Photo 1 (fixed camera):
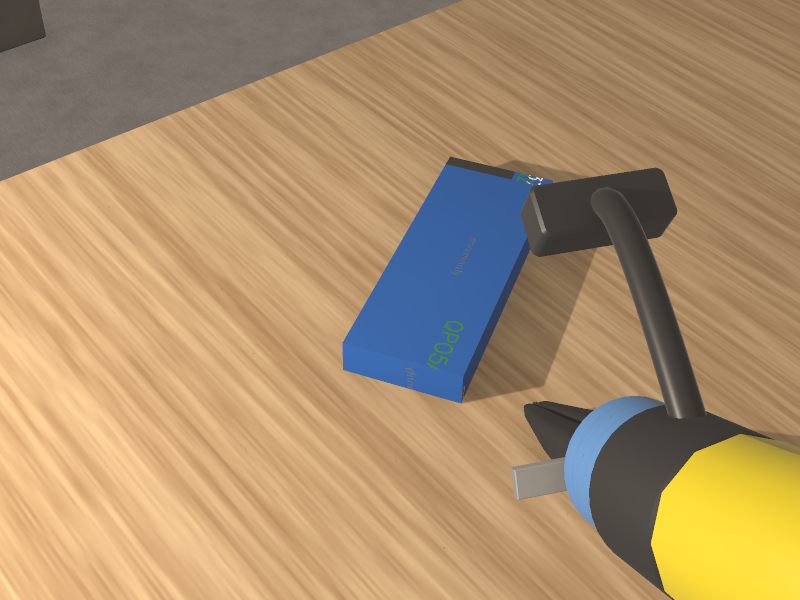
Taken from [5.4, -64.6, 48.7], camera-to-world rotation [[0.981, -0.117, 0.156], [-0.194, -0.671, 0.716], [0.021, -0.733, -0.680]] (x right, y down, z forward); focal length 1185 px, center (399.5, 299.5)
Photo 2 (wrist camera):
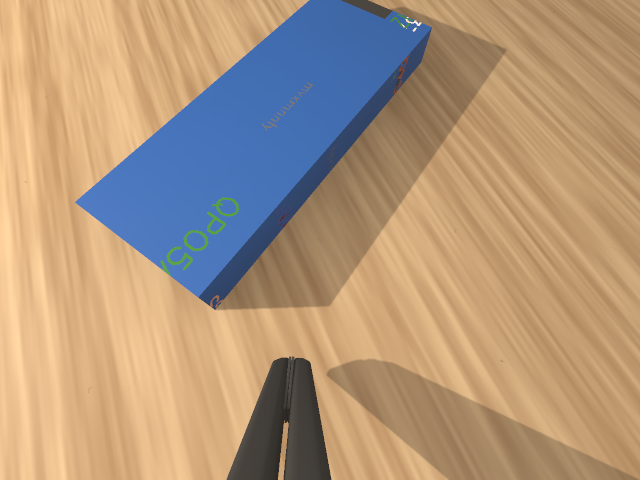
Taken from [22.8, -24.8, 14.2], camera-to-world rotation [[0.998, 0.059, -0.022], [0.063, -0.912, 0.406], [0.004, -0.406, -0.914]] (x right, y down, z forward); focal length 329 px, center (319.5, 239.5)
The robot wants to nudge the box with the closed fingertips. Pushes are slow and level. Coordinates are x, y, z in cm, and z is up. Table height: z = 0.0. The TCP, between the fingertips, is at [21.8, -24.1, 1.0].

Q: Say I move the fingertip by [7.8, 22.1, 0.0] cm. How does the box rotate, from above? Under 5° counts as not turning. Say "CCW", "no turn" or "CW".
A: no turn
